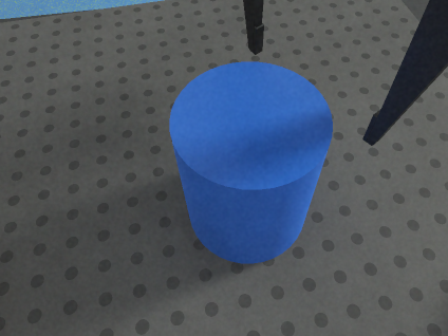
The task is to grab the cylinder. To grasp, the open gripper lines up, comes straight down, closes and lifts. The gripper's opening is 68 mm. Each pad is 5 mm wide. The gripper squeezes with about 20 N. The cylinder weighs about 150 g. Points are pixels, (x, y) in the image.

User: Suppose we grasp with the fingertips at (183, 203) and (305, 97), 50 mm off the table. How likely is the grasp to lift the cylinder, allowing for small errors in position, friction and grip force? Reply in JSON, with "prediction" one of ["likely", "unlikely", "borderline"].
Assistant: {"prediction": "likely"}
